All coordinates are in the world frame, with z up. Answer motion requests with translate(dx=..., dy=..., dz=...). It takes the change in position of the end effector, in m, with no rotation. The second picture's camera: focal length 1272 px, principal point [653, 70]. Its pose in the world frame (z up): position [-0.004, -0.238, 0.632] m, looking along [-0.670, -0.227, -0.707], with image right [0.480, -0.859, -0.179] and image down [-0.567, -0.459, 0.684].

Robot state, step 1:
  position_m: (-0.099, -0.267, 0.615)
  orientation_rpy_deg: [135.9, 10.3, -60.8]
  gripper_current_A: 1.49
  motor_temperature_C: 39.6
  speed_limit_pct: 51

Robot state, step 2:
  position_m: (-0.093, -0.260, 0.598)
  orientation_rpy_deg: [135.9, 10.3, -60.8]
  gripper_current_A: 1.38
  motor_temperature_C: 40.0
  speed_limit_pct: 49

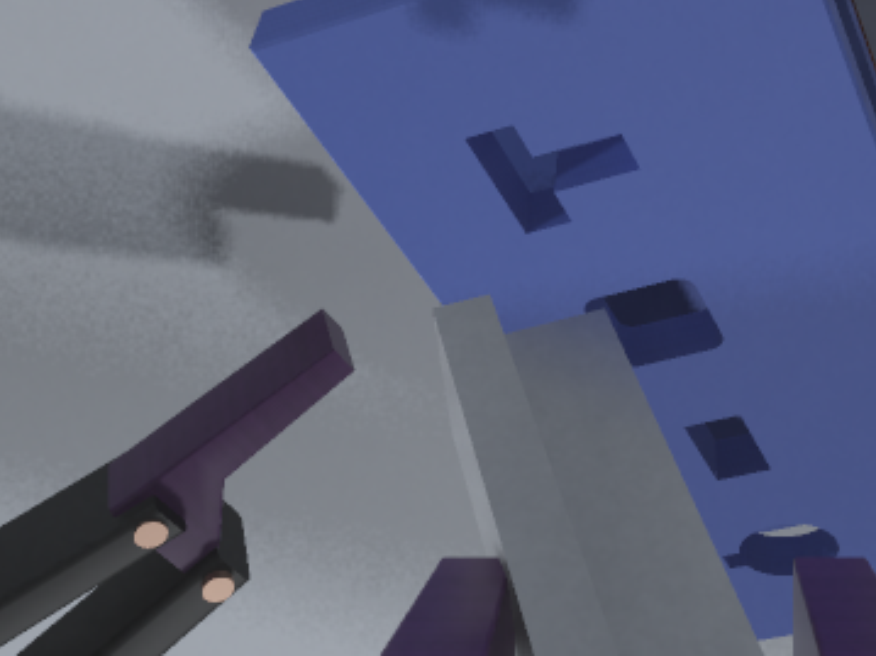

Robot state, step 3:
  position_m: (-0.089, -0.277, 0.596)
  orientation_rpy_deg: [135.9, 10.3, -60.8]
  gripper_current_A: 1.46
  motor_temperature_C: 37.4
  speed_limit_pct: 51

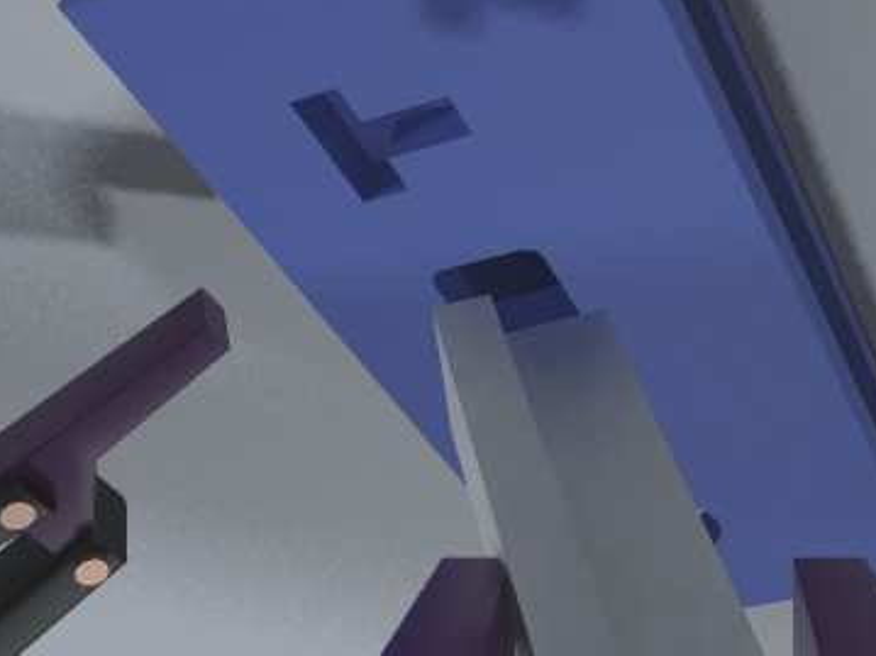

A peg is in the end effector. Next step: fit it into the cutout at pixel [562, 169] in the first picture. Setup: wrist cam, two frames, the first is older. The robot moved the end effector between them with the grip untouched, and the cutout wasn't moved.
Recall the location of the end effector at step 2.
(-0.093, -0.260, 0.598)
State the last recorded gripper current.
1.46 A
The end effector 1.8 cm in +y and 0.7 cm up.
translate(dx=0.000, dy=0.018, dz=0.007)
